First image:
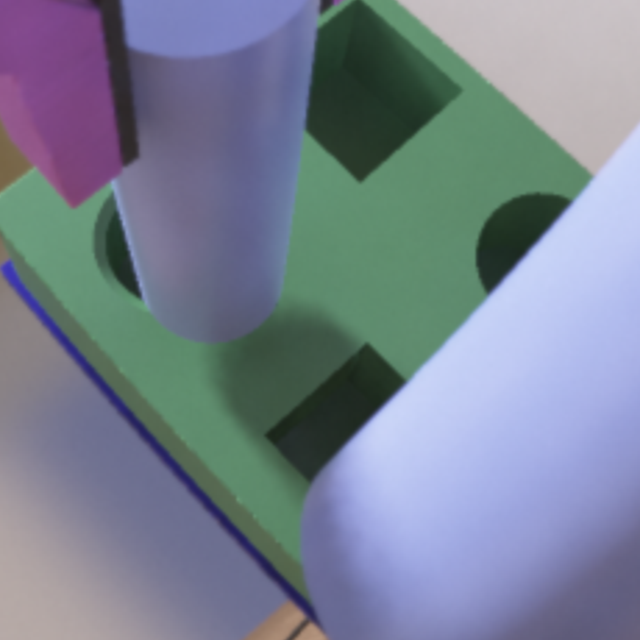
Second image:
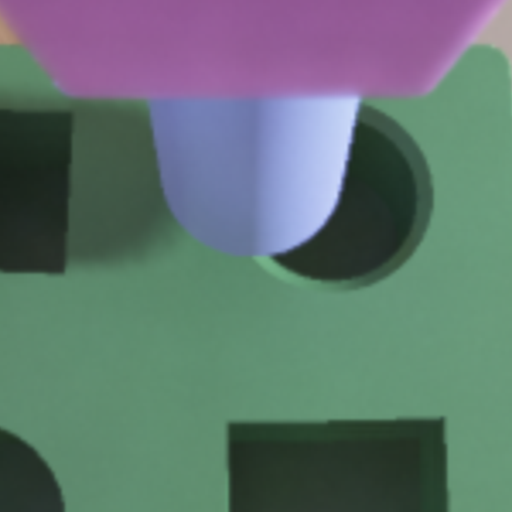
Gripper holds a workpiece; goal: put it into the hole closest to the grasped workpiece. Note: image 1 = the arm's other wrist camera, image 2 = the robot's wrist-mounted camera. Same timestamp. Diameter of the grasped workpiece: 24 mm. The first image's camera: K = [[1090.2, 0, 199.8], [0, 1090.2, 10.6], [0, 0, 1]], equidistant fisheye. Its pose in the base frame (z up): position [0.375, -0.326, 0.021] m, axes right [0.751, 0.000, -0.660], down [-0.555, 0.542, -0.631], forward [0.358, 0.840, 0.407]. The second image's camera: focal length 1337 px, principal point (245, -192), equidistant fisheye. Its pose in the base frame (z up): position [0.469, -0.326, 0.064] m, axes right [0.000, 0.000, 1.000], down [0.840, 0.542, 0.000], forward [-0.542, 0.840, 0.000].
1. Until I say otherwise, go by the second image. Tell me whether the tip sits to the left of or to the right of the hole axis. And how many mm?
Left, 11.1 mm
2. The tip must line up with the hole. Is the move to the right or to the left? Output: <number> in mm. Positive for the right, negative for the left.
11.1
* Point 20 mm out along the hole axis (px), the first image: (171, 193)
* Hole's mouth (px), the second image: (331, 193)
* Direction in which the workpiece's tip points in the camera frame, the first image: [0.03, 0.52, 0.85]
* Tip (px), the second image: (251, 171)
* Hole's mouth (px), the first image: (173, 238)
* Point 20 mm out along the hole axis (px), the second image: (340, 148)
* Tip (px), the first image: (211, 273)
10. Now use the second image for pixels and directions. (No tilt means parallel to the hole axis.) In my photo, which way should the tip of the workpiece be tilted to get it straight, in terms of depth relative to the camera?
Away from the camera
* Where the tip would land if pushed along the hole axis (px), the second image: (251, 186)
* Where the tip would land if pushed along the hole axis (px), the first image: (211, 287)
